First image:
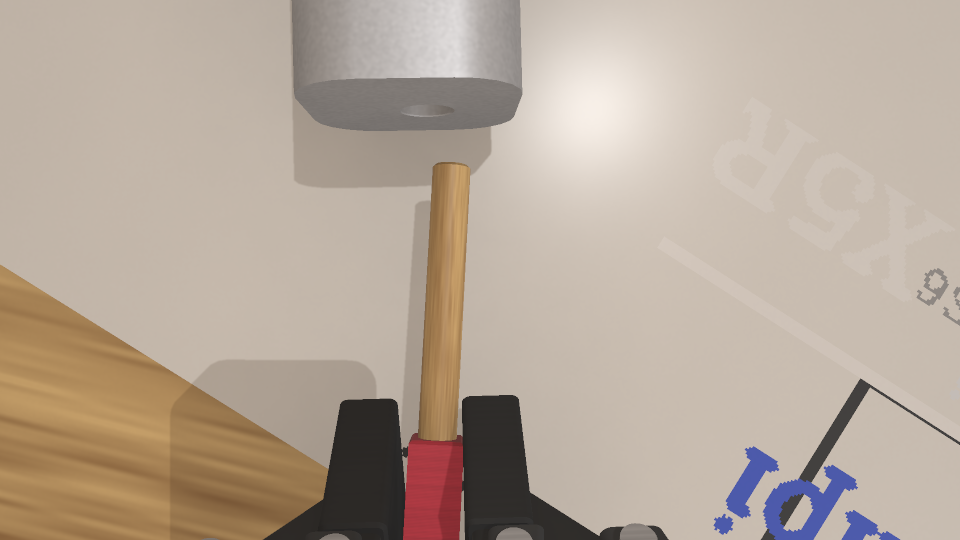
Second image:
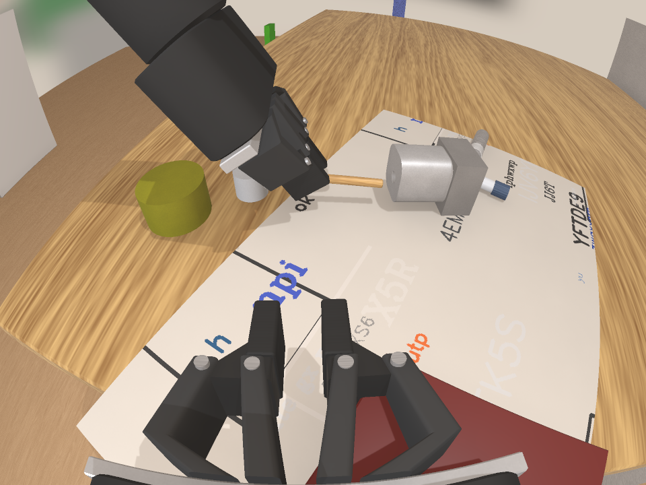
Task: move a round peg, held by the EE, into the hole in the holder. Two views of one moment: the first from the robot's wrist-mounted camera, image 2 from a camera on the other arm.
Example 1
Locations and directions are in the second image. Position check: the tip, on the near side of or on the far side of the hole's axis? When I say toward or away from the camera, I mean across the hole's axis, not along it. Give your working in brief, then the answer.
The second image: tip at (382, 183), hole at (393, 177)
The first image: tip at (451, 165), hole at (427, 111)
Let g be the gap along the axis, d the offset away from the second image's camera, and s the offset downward in the second image
s ≈ 4.4 mm
In the second image it looks 7.7 mm out along the axis: 0.96 g + 0.28 d = 7.7
In the first image it looks 3.8 mm across the axis (right is positive): -0.78 d + 0.62 s = 3.8
Solving: g = 8.4 mm, d = -1.4 mm
So: Near side
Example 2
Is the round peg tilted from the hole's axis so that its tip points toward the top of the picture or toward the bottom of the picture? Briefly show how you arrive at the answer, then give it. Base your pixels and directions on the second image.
Tip at (382, 183)
30 mm back along its center line: (338, 179)
If it were straight, that would be at (338, 183)
The difference has a component of 4.3 px toward the top of the picture
At about 1.5 px/mm, that's 4.3 / 1.5 = 2.9 mm
Its rear end leans asin(2.9 / 30) = 6° that way, so its tip points toward the bottom of the picture
So: Down
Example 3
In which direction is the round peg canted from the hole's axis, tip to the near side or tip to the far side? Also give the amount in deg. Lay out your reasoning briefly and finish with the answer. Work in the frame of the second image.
If it were straight, the round peg would be seen about 76° from end-on
It's seen about 77° from end-on
Its rear end leans 77 - 76 = 1° to the far side, so its tip points to the near side
So: 1° to the near side
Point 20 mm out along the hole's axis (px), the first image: (430, 235)
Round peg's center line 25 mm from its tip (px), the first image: (443, 317)
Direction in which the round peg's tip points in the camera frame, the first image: [0.05, -1.00, 0.07]
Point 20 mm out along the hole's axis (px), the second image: (365, 177)
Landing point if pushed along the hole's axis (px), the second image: (394, 183)
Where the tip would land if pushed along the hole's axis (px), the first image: (450, 114)
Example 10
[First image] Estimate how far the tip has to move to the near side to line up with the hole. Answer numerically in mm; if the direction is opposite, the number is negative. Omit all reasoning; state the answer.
2.7
